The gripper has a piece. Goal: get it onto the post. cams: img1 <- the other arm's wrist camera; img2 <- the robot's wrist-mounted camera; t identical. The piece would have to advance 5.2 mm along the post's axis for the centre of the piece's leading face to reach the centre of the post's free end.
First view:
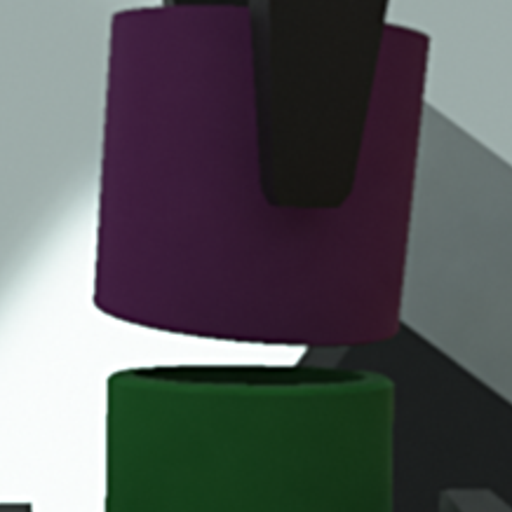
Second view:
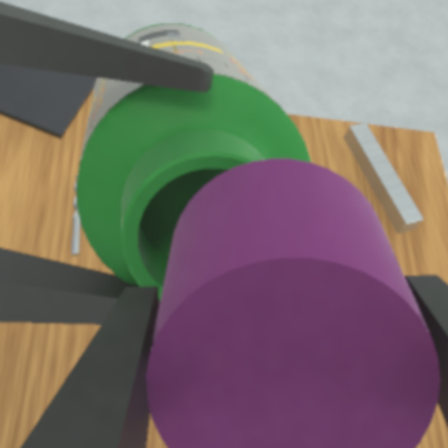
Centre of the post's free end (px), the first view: x=248, y=373
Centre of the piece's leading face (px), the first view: x=243, y=314
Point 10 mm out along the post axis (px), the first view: x=249, y=265
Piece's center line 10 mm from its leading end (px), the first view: x=252, y=216
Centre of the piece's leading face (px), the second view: x=278, y=258
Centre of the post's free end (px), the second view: x=209, y=236
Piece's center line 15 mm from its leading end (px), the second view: x=284, y=317
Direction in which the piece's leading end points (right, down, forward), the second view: [0.01, -0.29, 0.96]
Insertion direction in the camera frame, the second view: [-0.14, -0.25, 0.96]
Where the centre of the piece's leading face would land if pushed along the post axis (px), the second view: x=270, y=242
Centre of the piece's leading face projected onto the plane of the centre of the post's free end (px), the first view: x=243, y=365
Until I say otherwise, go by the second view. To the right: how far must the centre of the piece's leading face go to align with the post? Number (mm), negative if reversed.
-8.2
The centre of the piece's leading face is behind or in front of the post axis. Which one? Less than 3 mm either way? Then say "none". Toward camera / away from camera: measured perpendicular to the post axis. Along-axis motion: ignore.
Behind
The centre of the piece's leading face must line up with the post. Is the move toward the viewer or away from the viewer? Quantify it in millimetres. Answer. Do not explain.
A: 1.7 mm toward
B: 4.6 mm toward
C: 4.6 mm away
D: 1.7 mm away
B
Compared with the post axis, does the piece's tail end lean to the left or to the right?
Left
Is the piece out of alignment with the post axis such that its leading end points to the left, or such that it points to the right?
Right
